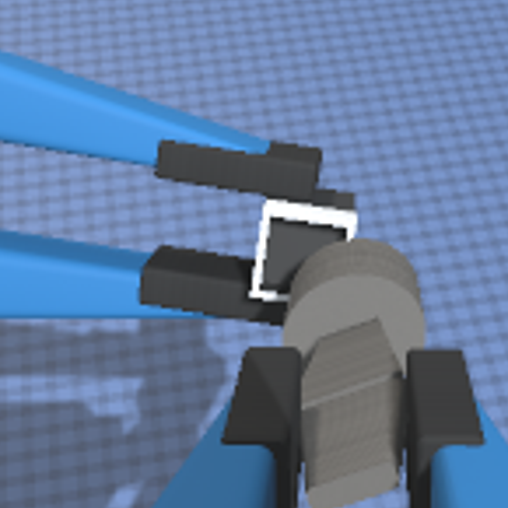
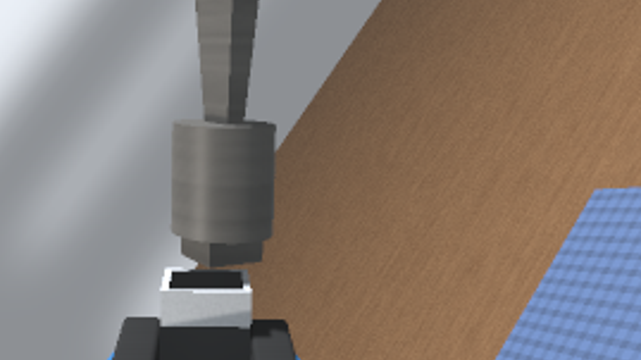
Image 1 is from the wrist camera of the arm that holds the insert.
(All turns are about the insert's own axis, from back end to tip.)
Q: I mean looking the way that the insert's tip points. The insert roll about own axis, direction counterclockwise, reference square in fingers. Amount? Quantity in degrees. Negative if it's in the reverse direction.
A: 20
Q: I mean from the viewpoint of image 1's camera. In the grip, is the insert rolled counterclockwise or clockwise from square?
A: counterclockwise
